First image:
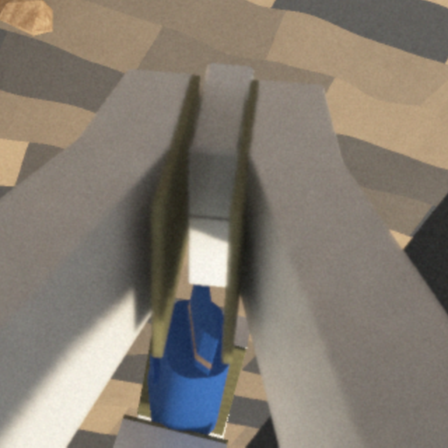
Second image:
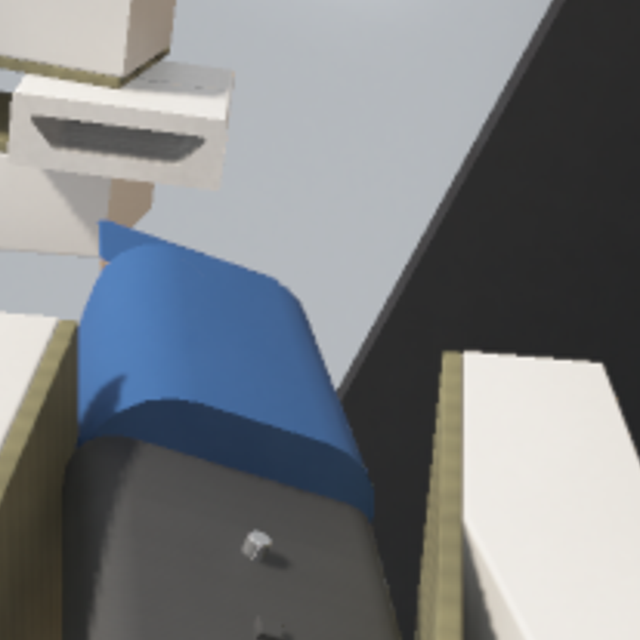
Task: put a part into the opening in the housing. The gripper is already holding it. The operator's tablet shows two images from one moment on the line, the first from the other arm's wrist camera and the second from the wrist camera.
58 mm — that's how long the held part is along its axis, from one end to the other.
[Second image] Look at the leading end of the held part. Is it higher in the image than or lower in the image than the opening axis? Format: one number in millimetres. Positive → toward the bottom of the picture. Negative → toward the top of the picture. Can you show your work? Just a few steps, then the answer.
Tip at x=184, y=261, opening at x=117, y=142
Gap along the axis ≈ 24.1 mm
Pushed straight in, it lands at x=198, y=184
Its miss has a component of 42.7 px toward the bottom of the picture
Scale that way ≈ 11.28 px/mm
Offset = 42.7 / 11.28 = 3.8 mm
=> 3.8
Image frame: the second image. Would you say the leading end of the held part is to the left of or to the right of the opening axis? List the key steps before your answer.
Tip at x=184, y=261, opening at x=117, y=142
Gap along the axis ≈ 24.1 mm
Pushed straight in, it lands at x=198, y=184
Its miss has a component of 79.3 px right
Scale that way ≈ 11.58 px/mm
Offset = 79.3 / 11.58 = 6.8 mm
=> right
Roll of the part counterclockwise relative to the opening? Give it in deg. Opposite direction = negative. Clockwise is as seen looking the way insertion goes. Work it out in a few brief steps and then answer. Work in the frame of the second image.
Across its tip, its midline runs from x=99, y=232 to x=267, y=289
Matched to the opening, that would run from x=94, y=254 to x=273, y=268
So it's rolled about 15° clockwise
=> -15
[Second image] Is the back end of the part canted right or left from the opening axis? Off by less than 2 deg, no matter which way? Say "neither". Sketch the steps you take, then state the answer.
Tip at x=184, y=261
30 mm back along its center line: x=214, y=469
If it were straight, that would be at x=159, y=402
The difference has a component of 51.3 px right
At about 16.56 px/mm, that's 51.3 / 16.56 = 3.1 mm
Its back end leans asin(3.1 / 30) = 6° that way, so its tip points left
=> right
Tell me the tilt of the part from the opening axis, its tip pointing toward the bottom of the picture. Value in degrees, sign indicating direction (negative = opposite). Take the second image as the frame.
-9
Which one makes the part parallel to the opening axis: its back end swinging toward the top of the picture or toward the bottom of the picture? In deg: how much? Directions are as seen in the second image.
9 deg up
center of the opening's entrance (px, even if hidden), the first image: x=219, y=236
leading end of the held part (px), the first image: x=205, y=303
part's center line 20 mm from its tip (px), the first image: x=191, y=360
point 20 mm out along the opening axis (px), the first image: x=216, y=324
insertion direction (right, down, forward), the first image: [0.05, -0.79, -0.61]
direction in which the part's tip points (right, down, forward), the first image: [0.18, -0.69, -0.70]
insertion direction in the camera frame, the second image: [-0.05, -0.36, 0.93]
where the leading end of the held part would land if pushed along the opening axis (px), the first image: x=206, y=199
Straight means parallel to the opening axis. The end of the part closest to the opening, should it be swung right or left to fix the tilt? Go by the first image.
It should be swung left.
